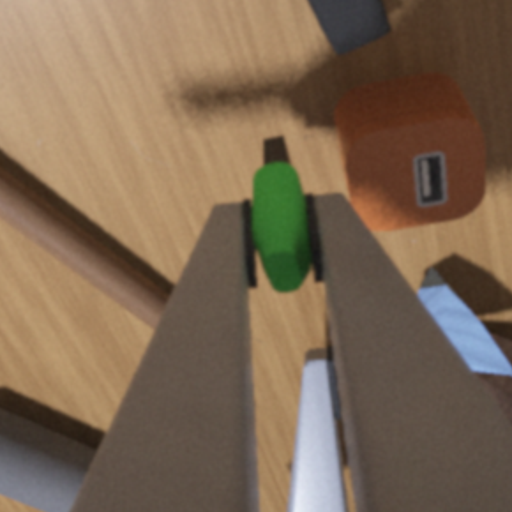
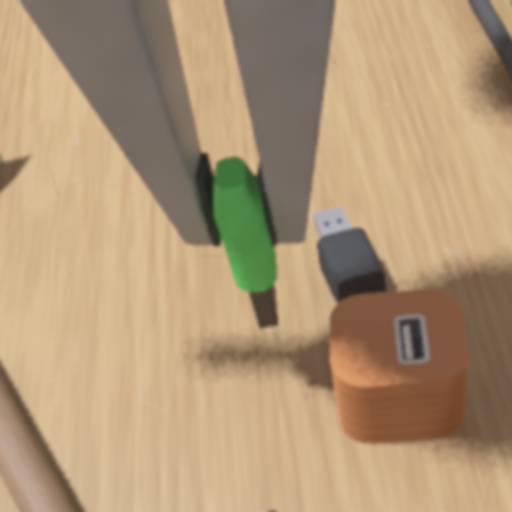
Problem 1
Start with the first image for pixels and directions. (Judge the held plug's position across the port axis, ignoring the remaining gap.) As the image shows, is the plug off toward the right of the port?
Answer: No

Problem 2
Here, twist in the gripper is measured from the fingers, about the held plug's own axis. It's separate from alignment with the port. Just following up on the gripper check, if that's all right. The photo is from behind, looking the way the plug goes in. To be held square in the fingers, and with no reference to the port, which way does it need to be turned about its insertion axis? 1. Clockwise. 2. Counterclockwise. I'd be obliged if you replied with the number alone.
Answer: 1

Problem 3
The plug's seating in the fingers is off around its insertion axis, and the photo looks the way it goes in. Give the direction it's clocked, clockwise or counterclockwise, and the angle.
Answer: counterclockwise, 9°

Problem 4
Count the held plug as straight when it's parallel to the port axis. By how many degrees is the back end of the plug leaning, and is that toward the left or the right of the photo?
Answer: 2°, toward the left.

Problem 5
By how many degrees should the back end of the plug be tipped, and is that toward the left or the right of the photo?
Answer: 2°, toward the right.

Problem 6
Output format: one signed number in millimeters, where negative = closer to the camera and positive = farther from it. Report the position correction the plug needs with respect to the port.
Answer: 14.6

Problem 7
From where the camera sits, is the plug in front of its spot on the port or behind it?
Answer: in front

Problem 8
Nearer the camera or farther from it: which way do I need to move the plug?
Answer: Farther from it.
